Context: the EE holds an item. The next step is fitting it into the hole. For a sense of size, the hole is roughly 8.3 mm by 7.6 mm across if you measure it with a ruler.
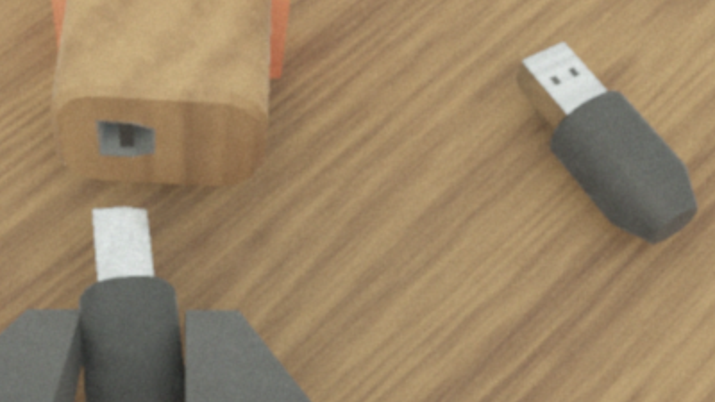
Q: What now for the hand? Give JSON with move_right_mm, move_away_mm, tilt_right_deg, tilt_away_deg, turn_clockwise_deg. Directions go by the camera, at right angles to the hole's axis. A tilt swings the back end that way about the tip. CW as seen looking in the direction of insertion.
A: {"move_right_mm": -0.4, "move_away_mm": -4.6, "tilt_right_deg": -10, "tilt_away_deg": 2, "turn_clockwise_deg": 0}
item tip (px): [120, 221]
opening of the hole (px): [126, 139]
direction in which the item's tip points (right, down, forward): [-0.12, -0.82, 0.56]
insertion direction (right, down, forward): [0.05, -0.83, 0.56]
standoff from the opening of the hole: 11 mm
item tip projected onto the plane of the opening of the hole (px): [127, 157]
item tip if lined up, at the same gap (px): [119, 204]
